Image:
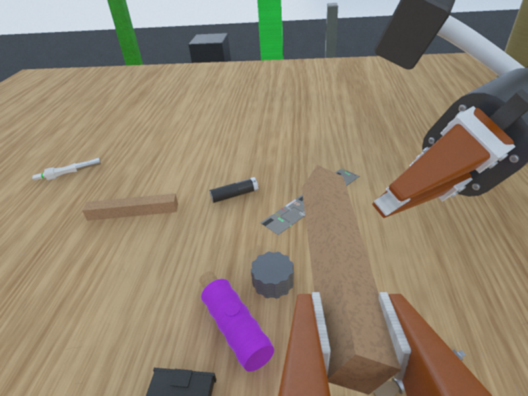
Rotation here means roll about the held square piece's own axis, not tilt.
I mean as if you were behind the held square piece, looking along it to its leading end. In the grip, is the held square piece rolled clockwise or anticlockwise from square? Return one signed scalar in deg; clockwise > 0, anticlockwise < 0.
27
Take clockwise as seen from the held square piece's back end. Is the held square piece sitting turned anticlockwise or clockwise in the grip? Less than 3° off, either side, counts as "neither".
Clockwise
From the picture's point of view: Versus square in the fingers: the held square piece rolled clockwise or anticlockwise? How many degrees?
Clockwise, 27°
